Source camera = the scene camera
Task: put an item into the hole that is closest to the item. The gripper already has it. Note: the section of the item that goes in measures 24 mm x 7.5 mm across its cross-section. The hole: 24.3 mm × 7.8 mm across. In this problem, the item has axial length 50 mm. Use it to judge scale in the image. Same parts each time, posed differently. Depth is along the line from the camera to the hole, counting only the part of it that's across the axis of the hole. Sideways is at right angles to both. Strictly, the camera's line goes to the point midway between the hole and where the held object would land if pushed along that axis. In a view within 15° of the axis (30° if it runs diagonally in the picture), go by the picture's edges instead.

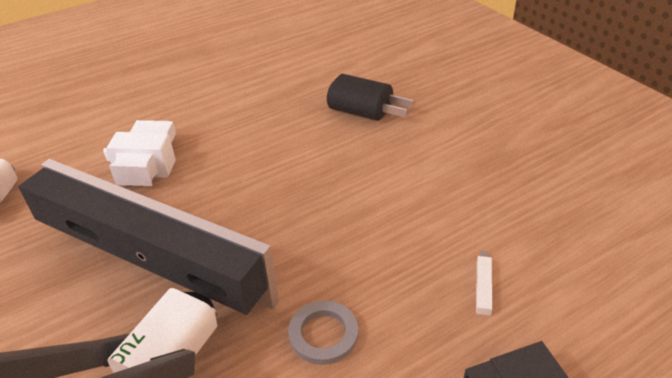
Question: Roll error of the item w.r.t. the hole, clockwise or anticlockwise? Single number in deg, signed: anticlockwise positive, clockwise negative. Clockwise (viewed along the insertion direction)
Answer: -4
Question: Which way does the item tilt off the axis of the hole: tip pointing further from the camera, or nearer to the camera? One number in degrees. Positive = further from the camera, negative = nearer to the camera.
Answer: 1

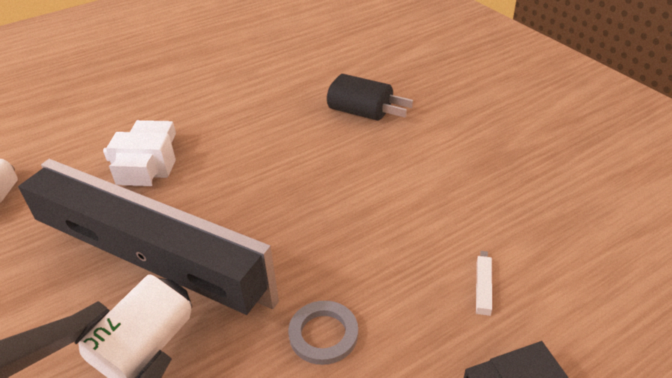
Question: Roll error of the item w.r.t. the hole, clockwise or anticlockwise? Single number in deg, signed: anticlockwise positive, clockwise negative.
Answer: -20
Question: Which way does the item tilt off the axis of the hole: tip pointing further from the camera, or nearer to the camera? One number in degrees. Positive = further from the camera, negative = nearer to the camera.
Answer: 0

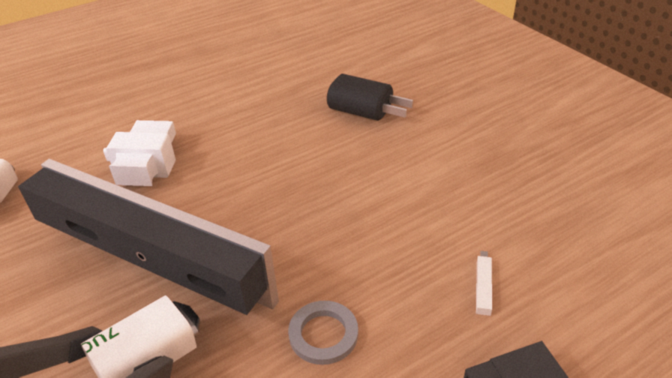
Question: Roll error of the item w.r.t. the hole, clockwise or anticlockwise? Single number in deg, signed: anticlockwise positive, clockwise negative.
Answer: -1

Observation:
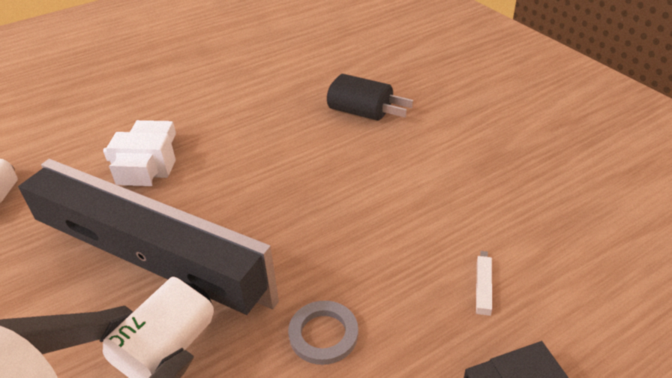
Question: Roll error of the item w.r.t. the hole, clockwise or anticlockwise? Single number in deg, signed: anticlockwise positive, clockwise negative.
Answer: -18
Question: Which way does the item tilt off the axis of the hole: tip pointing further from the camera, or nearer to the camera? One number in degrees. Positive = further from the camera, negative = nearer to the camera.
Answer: 5
